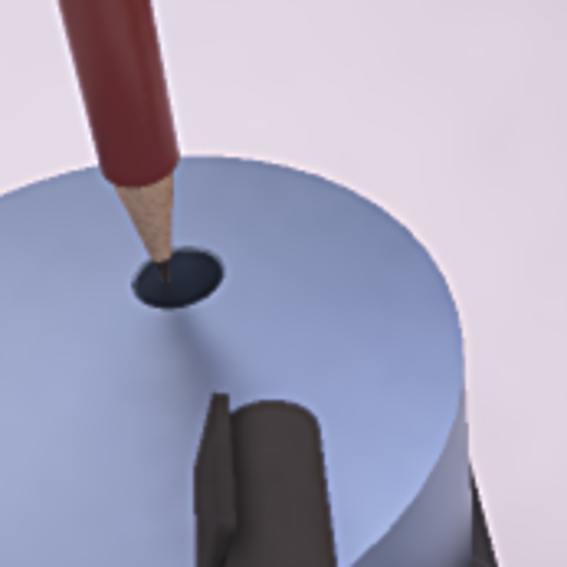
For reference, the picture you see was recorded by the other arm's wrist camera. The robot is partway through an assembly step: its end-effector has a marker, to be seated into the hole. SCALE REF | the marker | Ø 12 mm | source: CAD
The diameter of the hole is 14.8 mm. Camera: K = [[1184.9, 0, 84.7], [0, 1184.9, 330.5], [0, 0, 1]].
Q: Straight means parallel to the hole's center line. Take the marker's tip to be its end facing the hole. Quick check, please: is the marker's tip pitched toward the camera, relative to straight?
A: No
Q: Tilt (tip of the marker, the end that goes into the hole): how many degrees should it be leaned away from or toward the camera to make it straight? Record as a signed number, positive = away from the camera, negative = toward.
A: -7°
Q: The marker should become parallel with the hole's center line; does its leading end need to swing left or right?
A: right
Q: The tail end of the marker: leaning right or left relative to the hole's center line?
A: right
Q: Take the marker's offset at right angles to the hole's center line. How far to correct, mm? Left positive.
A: -2.0 mm
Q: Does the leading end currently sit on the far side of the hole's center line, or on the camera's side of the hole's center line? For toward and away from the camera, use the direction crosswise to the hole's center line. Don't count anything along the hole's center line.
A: camera's side
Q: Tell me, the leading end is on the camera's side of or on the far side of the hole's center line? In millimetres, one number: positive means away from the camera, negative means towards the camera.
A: -3.1
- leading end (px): (166, 281)
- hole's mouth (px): (177, 276)
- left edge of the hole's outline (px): (134, 288)
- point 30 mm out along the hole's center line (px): (139, 126)
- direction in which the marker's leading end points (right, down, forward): [0.20, 0.64, 0.74]
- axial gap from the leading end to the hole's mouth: 2.3 mm
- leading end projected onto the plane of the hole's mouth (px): (169, 291)
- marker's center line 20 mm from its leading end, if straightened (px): (140, 182)
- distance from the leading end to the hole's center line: 3.7 mm
